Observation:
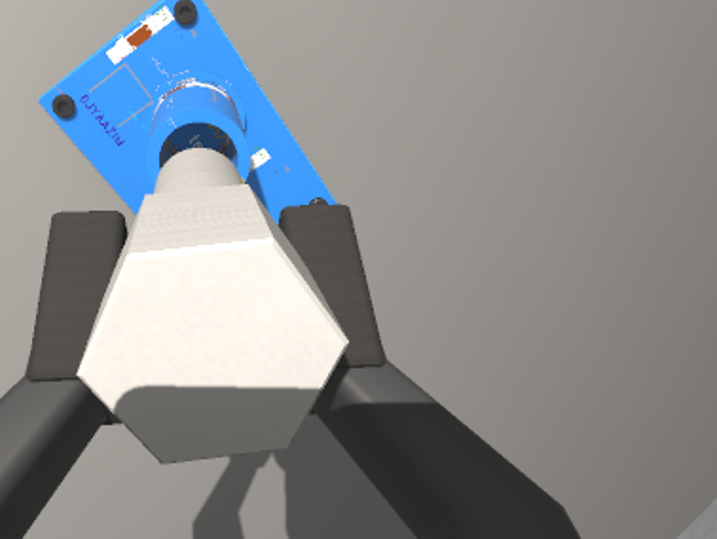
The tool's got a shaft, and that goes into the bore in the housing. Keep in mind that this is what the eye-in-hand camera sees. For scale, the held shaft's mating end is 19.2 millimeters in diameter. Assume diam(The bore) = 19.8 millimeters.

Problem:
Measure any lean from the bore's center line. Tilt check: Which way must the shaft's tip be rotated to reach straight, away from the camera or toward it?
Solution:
The tip must be rotated 8.8° toward the camera.
